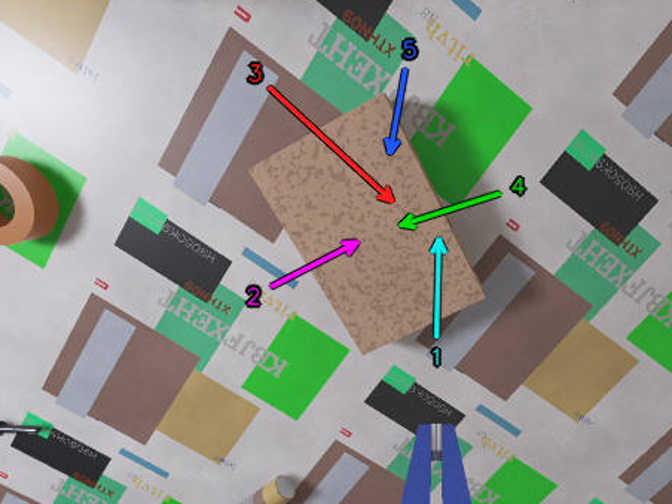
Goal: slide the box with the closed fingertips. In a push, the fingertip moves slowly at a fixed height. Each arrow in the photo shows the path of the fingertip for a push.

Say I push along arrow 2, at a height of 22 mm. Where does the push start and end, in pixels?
From (272, 286) to (356, 242)

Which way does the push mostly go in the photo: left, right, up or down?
right

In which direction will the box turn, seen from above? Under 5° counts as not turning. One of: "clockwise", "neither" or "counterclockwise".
neither
